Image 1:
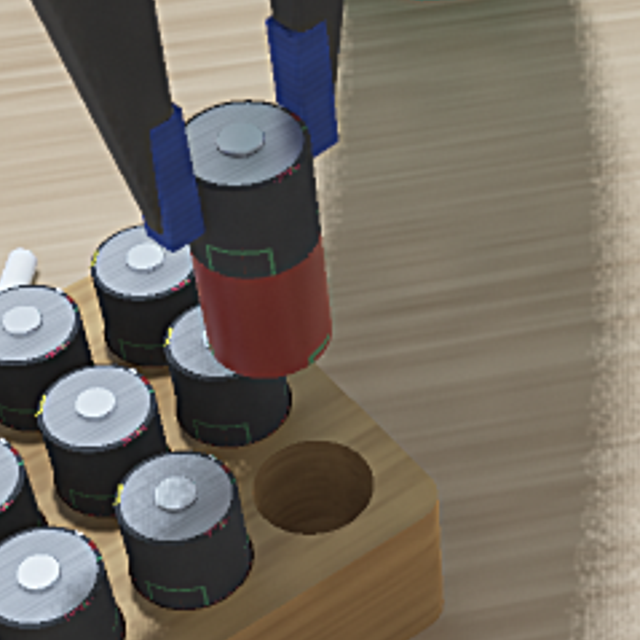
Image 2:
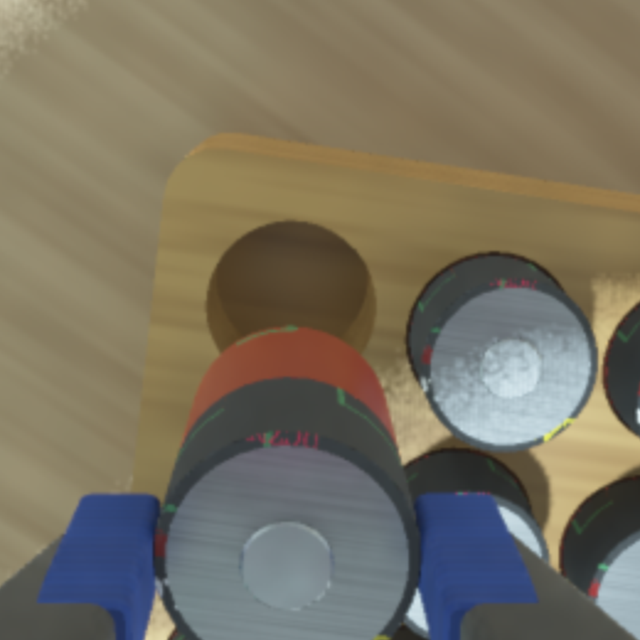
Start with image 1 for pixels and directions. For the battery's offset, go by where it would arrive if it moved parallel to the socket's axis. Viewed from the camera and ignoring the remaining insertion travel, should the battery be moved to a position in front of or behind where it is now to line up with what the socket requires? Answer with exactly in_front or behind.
in_front

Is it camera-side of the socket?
No.

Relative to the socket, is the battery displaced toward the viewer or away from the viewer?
Away from the viewer

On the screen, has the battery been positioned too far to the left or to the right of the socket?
It has been positioned too far to the left.

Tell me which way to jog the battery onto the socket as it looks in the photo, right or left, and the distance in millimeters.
Right, 4.4 millimeters
